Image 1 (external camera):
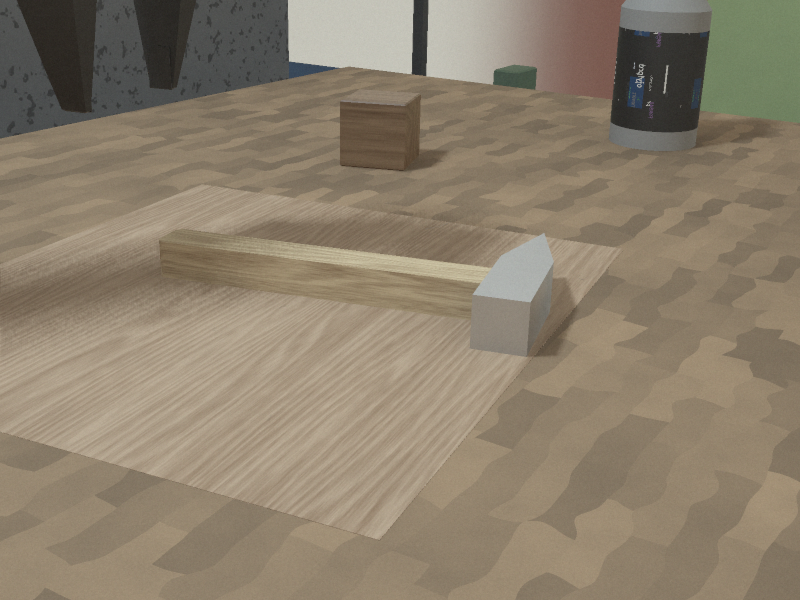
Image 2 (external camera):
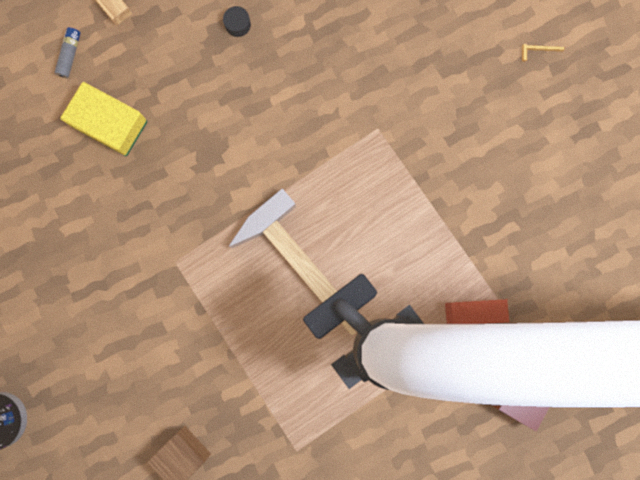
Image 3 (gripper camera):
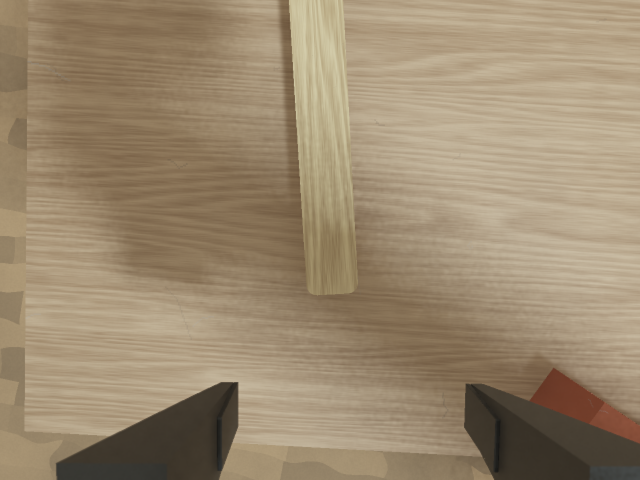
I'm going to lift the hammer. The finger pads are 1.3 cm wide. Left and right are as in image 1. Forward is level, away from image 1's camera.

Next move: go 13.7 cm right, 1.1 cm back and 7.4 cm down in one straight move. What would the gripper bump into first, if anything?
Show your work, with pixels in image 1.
Path of the gripper's tip: (122, 99) to (395, 253)
Height above the table: 8.8 cm to 1.4 cm
After 14.6 cm, a finger hits the hammer at (363, 264).
Answer: The hammer
